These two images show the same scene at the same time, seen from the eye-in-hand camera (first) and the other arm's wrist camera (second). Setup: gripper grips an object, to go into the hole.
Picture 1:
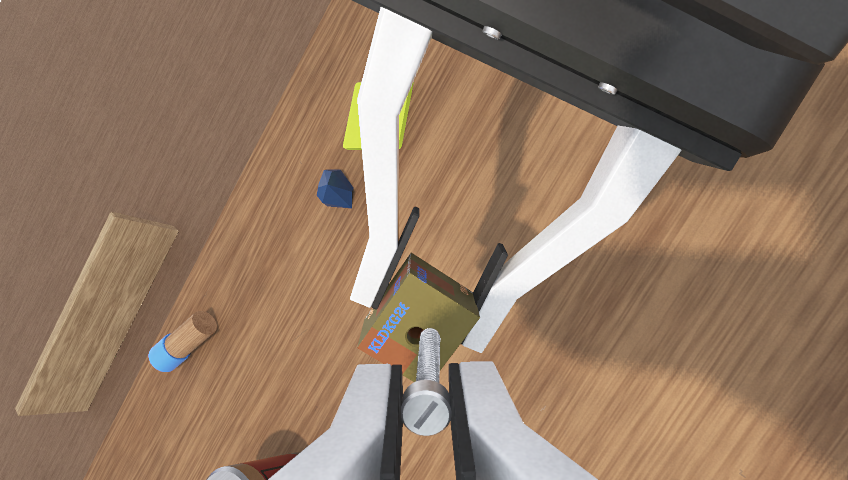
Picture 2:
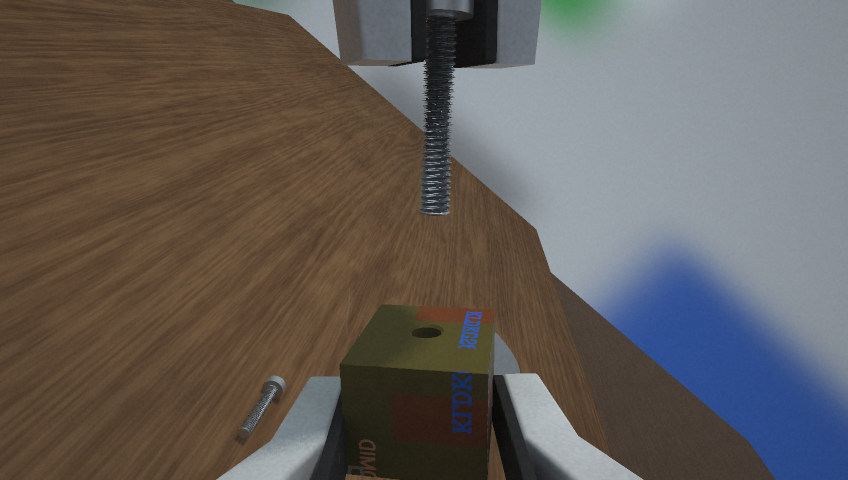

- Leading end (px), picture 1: x=430, y=336
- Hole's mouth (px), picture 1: x=416, y=336
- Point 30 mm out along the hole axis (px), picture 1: x=415, y=389
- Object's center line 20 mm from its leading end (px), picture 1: x=427, y=377
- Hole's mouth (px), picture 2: x=426, y=330
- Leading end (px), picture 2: x=434, y=213
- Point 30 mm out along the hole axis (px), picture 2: x=423, y=175
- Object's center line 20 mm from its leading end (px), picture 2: x=438, y=82
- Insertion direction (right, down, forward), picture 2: [0.02, 0.97, 0.24]
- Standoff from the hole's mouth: 25 mm
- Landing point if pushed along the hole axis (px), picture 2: x=436, y=359
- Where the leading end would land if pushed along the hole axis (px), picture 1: x=428, y=299

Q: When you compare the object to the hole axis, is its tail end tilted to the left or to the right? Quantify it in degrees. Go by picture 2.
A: 3° right

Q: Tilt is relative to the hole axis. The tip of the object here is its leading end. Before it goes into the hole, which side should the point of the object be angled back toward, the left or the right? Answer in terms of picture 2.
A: It should be angled back toward the right.

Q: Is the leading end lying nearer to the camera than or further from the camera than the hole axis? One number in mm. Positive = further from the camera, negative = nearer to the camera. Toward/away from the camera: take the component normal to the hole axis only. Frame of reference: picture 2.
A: -12

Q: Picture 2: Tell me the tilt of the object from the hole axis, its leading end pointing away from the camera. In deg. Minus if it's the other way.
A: -1

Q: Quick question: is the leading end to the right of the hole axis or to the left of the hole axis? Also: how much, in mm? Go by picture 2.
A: 2 mm right

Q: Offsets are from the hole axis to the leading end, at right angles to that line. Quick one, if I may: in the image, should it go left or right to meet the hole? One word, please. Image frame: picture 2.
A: left

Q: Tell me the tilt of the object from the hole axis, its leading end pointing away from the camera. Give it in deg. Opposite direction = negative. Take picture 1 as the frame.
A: 0

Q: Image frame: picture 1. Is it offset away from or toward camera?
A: Toward

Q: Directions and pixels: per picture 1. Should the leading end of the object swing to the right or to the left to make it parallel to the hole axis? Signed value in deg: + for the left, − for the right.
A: +3

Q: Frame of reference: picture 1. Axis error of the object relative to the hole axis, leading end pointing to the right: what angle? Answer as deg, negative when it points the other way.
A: +3
